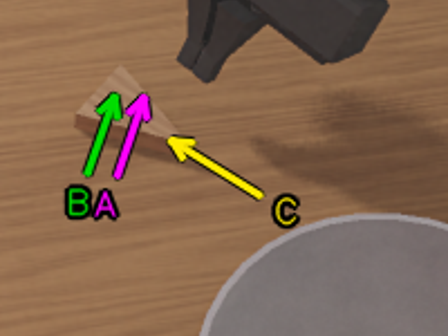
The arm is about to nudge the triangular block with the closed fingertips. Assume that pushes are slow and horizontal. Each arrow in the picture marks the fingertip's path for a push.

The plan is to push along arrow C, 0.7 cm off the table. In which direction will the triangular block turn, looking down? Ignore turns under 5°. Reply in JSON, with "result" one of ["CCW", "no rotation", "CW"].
{"result": "no rotation"}
